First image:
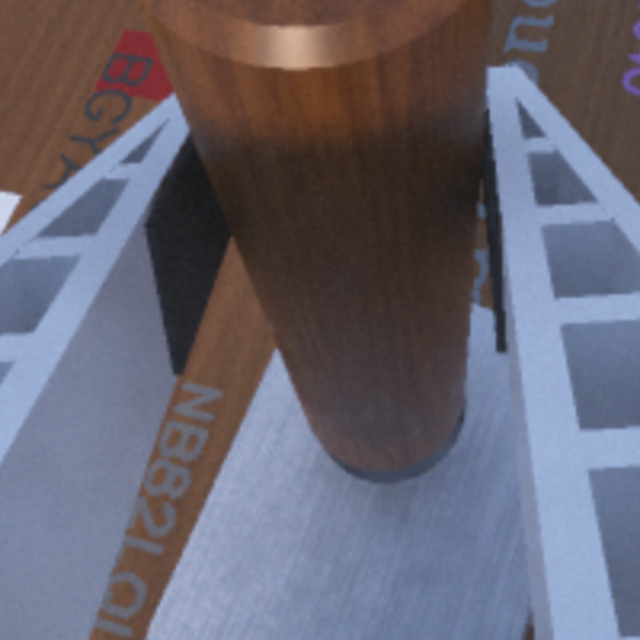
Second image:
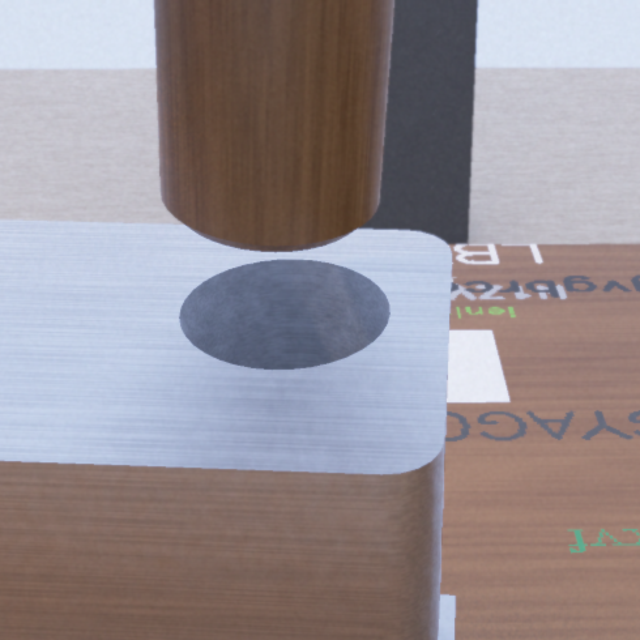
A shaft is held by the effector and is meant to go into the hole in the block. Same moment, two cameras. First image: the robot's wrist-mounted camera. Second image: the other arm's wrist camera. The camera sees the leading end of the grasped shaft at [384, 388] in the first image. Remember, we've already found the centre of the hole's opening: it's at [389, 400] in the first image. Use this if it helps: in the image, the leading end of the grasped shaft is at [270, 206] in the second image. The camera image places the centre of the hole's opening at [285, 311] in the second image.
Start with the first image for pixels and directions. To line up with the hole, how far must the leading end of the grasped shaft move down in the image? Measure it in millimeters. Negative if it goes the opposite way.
-1
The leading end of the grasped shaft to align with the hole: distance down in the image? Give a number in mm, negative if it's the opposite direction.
-1
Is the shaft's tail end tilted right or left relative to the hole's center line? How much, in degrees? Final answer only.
Right, 1°
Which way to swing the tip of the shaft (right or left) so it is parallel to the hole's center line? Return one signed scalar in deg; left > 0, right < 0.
-1
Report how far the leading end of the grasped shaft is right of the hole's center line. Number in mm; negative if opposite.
0
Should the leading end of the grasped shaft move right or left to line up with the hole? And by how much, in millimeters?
0 mm
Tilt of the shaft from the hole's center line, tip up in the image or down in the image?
Down
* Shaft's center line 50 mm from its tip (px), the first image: [368, 280]
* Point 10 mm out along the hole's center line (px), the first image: [386, 388]
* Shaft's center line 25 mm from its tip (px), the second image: [274, 16]
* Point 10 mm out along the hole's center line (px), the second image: [281, 247]
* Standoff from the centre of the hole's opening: 16 mm
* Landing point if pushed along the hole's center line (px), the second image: [276, 313]
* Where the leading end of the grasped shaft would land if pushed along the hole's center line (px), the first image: [390, 407]
